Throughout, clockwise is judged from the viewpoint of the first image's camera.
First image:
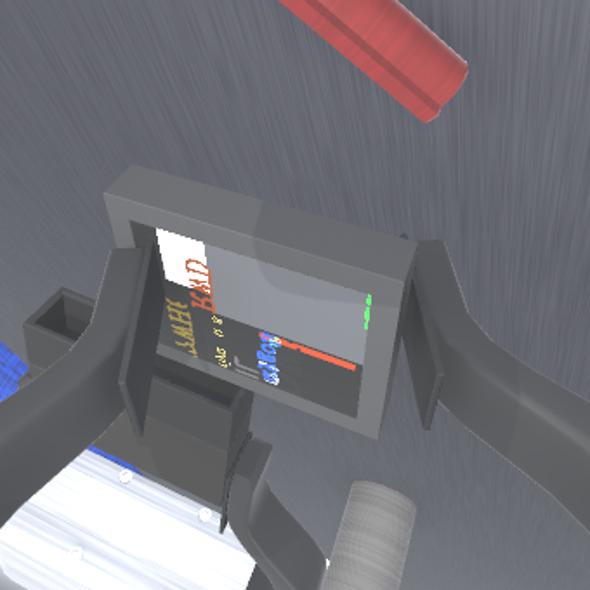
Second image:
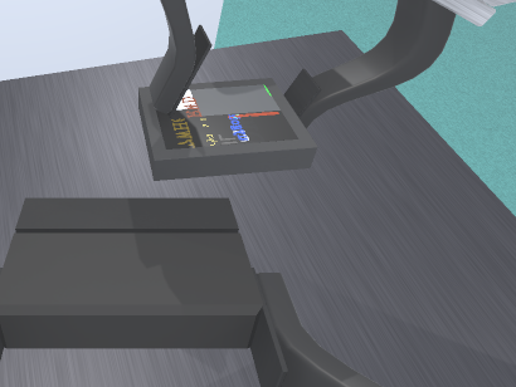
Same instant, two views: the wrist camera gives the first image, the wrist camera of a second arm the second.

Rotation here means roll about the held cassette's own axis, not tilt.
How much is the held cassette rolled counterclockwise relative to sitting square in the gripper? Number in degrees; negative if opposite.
-25

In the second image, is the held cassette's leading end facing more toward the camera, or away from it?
Toward

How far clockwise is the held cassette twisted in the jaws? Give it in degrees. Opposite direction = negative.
25
